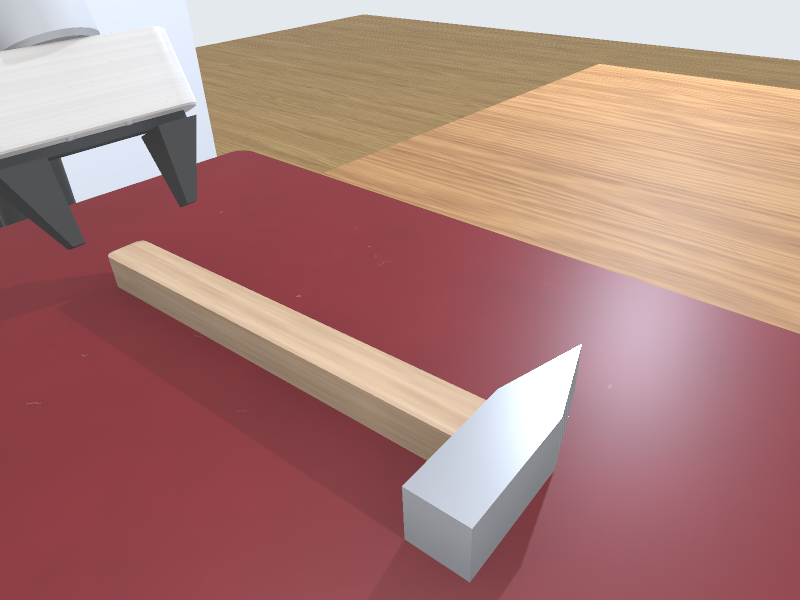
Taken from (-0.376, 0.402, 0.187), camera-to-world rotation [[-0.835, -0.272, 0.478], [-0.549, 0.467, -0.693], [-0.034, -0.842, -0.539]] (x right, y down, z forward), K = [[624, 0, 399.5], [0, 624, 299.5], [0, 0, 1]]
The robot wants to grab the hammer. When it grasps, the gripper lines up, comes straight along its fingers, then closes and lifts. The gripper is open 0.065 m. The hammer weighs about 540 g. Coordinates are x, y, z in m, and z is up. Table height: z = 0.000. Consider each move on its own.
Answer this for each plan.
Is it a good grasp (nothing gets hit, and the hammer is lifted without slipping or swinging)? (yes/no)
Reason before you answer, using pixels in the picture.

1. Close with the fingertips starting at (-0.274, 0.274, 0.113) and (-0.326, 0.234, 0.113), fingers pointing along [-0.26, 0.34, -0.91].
Open fingertips: (358, 210) and (583, 197)
Their height above the table: 0.113 m
Way in: clear.
Between the pads: nothing. They close 0.092 m short of it.
Answer: no

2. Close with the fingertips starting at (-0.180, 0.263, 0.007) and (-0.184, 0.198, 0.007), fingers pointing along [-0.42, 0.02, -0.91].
Open fingertips: (225, 373) and (320, 308)
Their height above the table: 0.007 m
Way in: clear.
The fingers overlap it by 0.018 m from their tips.
Width at the pads: 0.025 m
Once gripped, the pads press on it head-on.
Weight: about 540 g
Center of mass: (462, 434)
That's more twist than the pads can resist.
Answer: no
